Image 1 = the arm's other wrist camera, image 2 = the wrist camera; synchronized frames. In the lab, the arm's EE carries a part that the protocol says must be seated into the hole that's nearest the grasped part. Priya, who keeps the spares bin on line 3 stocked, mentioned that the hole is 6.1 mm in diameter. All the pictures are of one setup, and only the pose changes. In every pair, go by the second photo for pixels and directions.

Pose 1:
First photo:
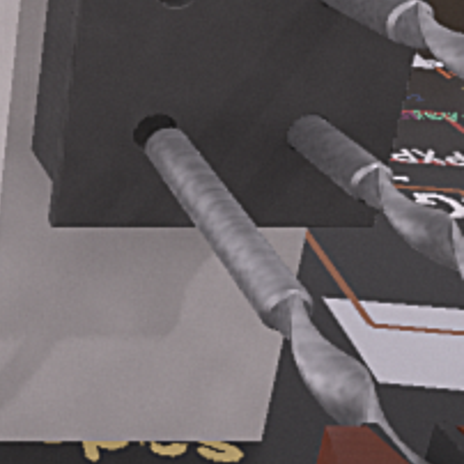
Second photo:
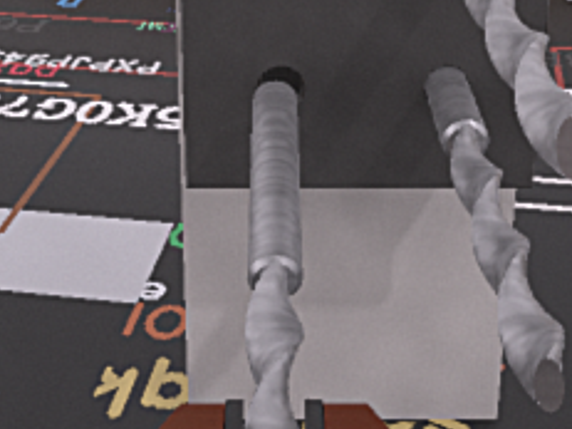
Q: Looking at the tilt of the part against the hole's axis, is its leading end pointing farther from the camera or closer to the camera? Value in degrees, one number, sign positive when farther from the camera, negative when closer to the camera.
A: -6

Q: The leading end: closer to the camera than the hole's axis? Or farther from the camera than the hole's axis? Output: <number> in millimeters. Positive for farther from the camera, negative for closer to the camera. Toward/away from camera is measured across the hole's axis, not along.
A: -1

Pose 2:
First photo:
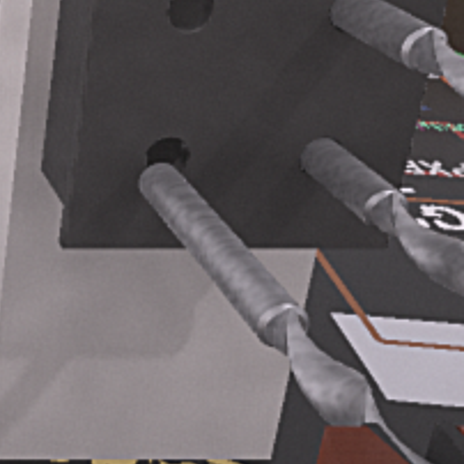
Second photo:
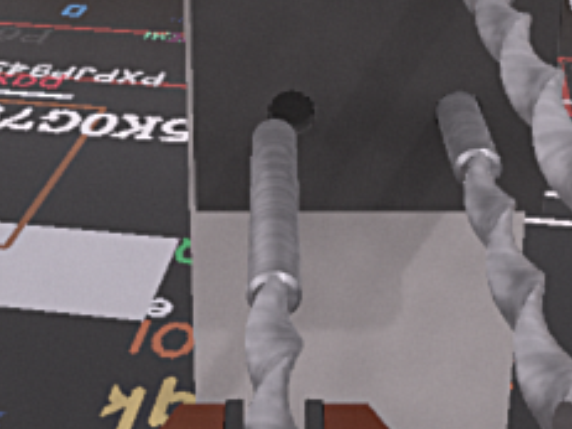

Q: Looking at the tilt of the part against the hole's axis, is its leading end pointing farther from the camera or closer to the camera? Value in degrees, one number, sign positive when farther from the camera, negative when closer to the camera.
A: 0

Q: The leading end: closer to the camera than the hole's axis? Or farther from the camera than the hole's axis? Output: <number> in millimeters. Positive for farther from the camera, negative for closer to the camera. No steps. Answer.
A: 2

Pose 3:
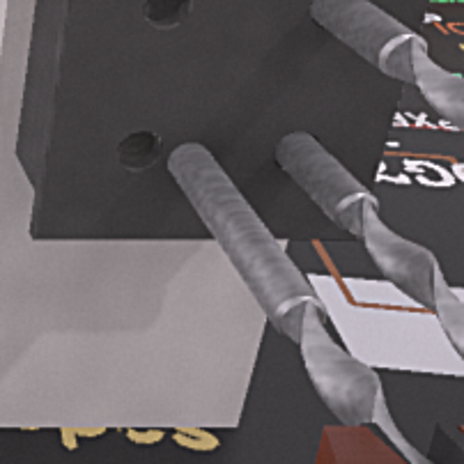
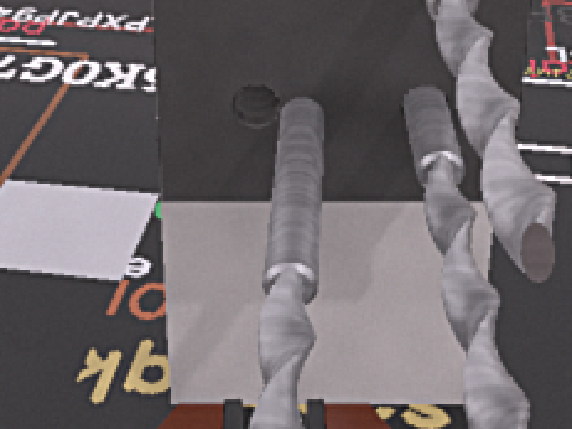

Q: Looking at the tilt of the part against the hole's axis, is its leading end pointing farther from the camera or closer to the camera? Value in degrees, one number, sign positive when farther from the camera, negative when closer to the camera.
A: 1

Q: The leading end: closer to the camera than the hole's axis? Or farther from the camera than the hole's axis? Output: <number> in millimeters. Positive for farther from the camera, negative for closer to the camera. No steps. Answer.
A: 0

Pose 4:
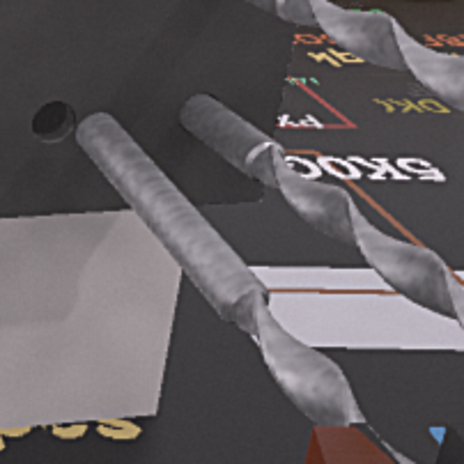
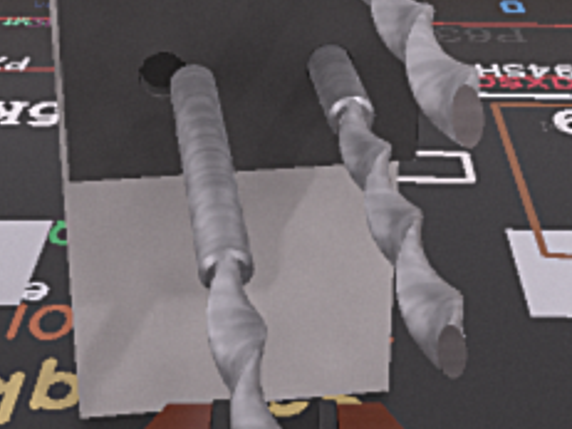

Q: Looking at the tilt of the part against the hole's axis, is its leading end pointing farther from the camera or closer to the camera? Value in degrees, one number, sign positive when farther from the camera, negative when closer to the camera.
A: -8

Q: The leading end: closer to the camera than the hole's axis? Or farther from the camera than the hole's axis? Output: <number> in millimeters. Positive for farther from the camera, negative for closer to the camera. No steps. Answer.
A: -1
